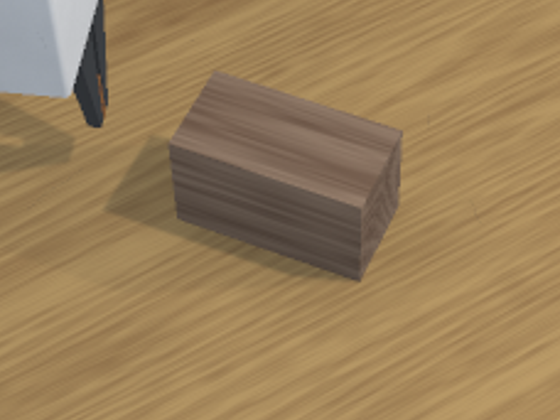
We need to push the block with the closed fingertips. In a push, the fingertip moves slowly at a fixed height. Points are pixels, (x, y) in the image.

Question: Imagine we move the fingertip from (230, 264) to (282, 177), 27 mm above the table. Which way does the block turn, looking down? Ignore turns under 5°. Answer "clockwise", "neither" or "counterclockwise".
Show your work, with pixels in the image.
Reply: In the image, it goes mostly up.
The center of mass is at (287, 175). Projected to the push's height, it's at (286, 169).
The push's line passes through the center of mass.
Pushing up, through the center of mass, slides it with almost no turn.
Answer: neither
